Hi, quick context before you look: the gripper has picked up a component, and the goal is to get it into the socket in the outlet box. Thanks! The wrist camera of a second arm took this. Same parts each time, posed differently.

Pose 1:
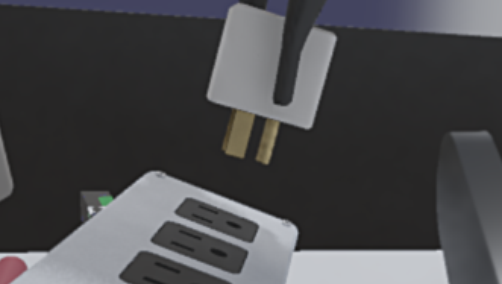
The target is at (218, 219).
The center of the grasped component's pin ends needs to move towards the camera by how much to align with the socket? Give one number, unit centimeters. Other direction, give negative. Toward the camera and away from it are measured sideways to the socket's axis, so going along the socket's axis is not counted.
-0.01
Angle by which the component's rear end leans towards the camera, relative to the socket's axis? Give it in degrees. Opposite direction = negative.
-8
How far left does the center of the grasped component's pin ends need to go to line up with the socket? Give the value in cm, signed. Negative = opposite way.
0.17
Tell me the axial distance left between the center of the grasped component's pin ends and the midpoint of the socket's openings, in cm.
2.48

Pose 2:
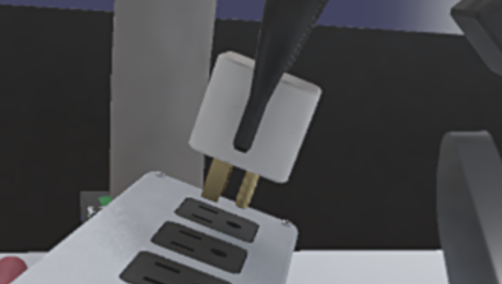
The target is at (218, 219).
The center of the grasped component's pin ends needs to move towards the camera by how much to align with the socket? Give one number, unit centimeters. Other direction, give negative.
0.00
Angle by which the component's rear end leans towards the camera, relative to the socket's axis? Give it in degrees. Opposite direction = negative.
0
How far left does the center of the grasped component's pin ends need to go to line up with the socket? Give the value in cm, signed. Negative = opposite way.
0.00
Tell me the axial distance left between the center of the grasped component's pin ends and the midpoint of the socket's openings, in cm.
0.74

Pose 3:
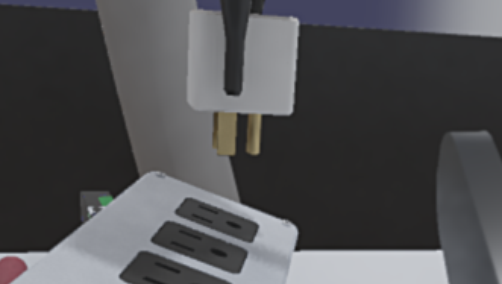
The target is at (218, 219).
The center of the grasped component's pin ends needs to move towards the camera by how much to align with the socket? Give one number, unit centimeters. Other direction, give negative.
1.09
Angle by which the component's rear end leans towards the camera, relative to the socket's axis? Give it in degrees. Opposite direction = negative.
-2
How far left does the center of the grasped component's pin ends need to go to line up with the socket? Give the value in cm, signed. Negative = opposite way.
-0.20
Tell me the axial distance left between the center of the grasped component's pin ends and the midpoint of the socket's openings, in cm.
2.31

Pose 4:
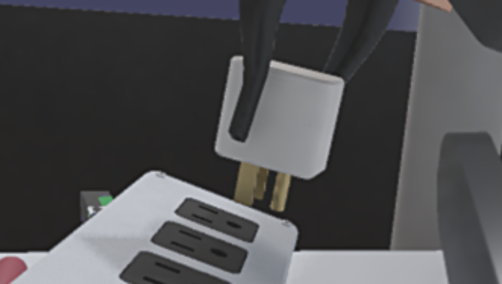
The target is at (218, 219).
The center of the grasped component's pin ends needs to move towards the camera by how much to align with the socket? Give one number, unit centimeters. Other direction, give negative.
-0.23
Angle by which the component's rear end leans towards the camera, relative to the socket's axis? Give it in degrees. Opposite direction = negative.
0
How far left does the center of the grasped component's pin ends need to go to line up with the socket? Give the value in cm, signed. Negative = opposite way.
1.27
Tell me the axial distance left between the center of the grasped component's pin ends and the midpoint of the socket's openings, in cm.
1.13

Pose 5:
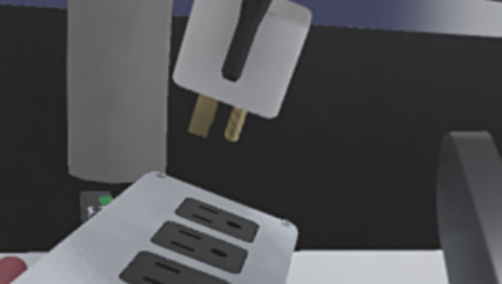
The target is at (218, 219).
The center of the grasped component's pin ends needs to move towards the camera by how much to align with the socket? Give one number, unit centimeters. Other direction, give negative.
-0.11
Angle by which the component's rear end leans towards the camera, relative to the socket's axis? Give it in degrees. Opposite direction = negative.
12
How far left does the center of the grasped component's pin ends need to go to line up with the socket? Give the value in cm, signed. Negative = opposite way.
-1.16
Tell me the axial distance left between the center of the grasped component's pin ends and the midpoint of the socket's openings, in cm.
2.97

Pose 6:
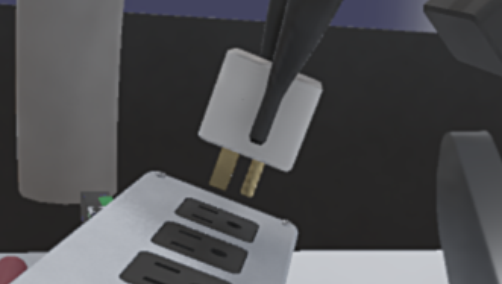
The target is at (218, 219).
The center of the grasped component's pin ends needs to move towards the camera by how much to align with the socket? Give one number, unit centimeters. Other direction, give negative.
1.70
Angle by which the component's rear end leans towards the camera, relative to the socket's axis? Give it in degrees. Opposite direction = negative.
-2
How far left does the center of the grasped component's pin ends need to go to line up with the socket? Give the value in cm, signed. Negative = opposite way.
0.07
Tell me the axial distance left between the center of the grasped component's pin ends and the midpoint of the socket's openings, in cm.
0.77

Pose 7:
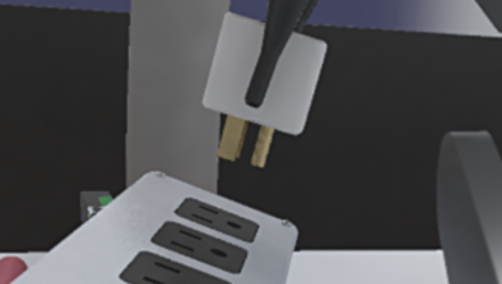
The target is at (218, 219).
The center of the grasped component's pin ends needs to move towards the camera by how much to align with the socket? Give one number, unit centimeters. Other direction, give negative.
0.92
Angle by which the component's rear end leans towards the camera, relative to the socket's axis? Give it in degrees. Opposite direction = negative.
-4
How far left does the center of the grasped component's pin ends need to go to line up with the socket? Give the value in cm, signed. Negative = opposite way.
0.06
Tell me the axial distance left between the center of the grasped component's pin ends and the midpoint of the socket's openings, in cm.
2.12
